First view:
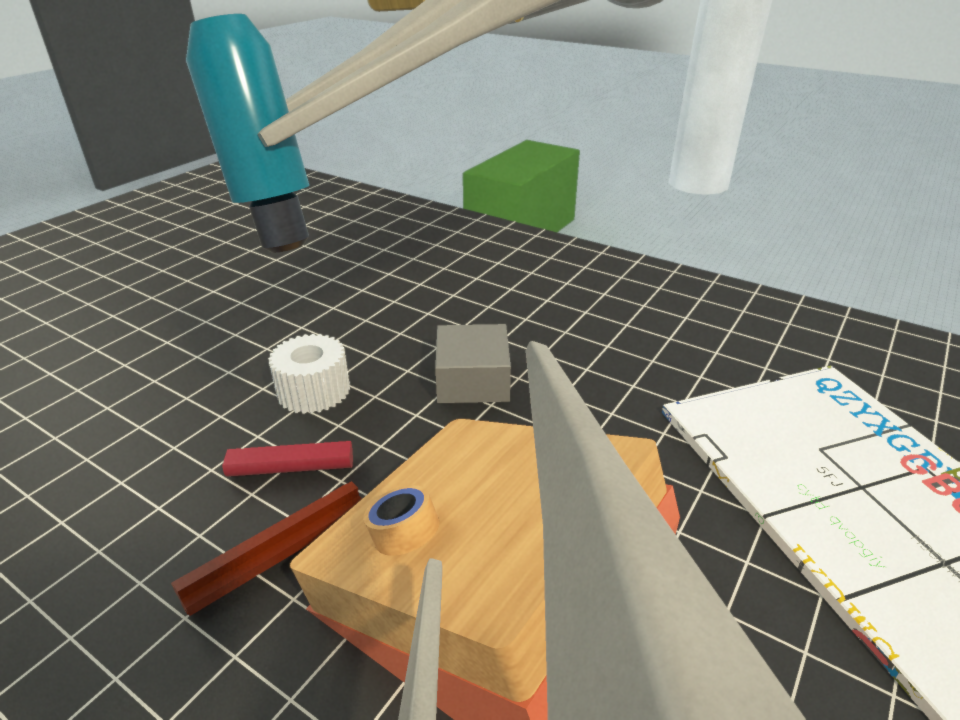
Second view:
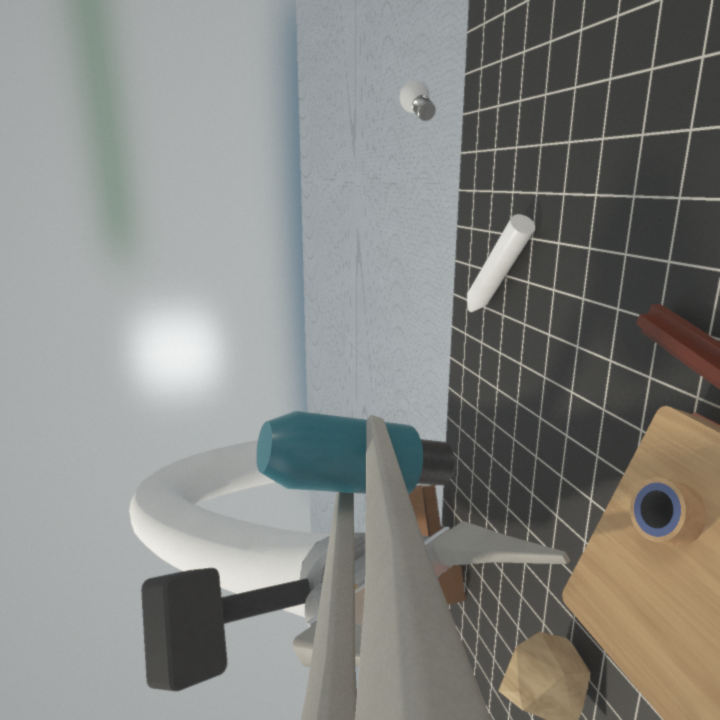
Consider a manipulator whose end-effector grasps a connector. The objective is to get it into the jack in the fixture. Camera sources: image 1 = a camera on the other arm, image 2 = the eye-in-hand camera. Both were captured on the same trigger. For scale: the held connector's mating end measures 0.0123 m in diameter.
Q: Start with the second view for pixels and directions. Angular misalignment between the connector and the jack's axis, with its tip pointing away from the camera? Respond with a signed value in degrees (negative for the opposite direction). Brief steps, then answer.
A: If it were straight, the connector would be seen about 58° from end-on
It's seen about 56° from end-on
Its back end leans 58 - 56 = 2° towards the camera, so its tip points away from the camera
Answer: +2
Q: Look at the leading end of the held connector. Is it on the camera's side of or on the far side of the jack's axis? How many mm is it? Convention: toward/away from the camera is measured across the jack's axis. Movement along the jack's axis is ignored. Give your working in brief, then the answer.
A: The second view: tip at (447, 463), jack at (656, 509)
The first view: tip at (287, 247), jack at (396, 506)
Let g be the gap along the axis, d the offset away from the second view's camera, and s the offset downward in the second view
s ≈ 0.6 mm
In the second view it looks 52.8 mm out along the axis: 0.63 g + 0.78 d = 52.8
In the first view it looks 71.6 mm out along the axis: 0.86 g - 0.42 d - 0.29 s = 71.6
Solving: g = 83.6 mm, d = 0.2 mm
Answer: Far side, 0.2 mm
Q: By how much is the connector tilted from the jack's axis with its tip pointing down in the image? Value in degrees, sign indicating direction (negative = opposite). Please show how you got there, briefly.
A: Tip at (447, 463)
50 mm back along its center line: (277, 448)
If it were straight, that would be at (279, 426)
The difference has a component of 21.8 px down in the image
At about 4.08 px/mm, that's 21.8 / 4.08 = 5.3 mm
Its back end leans asin(5.3 / 50) = 6° that way, so its tip points up in the image
Answer: -6
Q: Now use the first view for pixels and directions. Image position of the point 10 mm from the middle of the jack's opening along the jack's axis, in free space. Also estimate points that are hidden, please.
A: (384, 479)
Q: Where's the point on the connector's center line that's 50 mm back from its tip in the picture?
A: (223, 36)
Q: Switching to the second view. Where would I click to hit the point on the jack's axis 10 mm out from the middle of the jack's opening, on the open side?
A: (635, 504)
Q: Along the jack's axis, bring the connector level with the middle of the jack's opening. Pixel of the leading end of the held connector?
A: (655, 510)
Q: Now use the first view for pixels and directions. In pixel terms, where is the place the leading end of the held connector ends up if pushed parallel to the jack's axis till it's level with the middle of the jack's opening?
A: (397, 507)
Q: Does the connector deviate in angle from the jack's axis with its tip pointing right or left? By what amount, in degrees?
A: Left, 6°
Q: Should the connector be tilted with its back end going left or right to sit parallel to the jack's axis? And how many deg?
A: Left, 6°
